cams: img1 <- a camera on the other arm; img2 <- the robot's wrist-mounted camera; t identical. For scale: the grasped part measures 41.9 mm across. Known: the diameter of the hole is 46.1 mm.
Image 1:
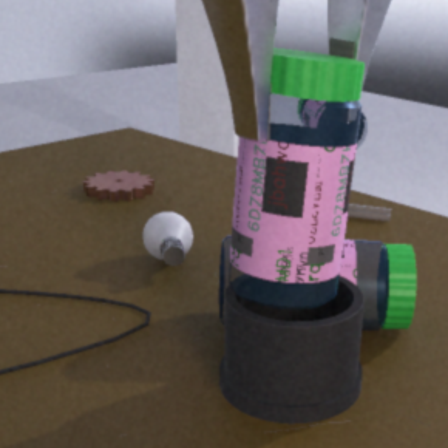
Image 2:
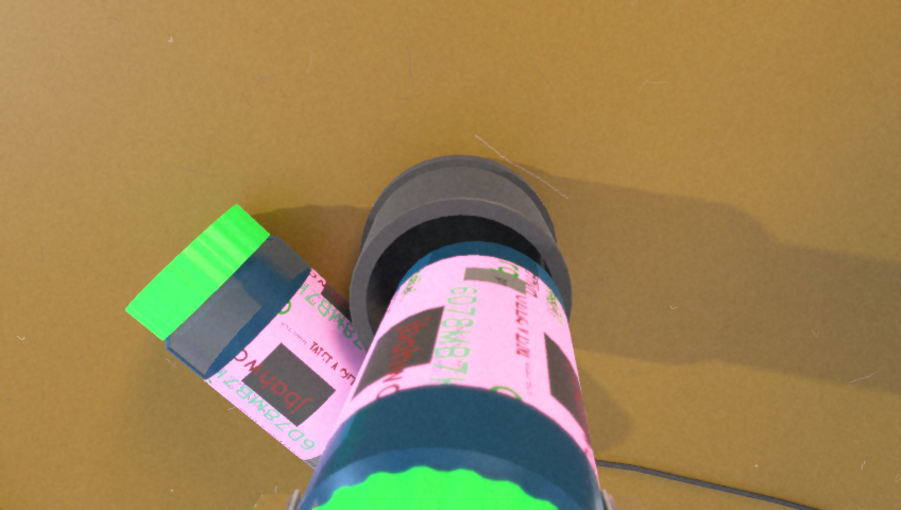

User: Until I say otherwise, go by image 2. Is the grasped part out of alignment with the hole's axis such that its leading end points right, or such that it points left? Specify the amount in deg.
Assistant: Right, 6°
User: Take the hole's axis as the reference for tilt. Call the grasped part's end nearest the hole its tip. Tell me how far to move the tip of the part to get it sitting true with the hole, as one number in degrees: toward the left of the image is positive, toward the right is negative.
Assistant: 6°
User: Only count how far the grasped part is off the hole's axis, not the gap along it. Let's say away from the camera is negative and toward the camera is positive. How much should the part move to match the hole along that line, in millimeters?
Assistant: +3.2 mm
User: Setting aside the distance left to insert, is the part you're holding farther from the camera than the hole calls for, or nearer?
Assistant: Farther
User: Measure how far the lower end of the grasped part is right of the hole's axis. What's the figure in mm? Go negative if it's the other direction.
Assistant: 3.9
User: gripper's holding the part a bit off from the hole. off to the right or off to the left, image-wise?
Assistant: to the right
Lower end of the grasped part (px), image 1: [282, 290]
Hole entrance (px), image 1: [294, 293]
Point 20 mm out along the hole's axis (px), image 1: [297, 246]
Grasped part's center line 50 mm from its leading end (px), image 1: [296, 161]
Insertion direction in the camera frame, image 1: [-0.07, 0.89, 0.45]
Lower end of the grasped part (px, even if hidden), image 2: [477, 320]
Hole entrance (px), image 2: [460, 305]
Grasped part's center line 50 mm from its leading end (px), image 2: [460, 461]
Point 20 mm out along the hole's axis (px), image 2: [462, 347]
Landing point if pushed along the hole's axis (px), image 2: [477, 316]
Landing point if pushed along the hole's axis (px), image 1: [282, 294]
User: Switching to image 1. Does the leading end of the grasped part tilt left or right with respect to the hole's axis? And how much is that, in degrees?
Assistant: Left, 4°
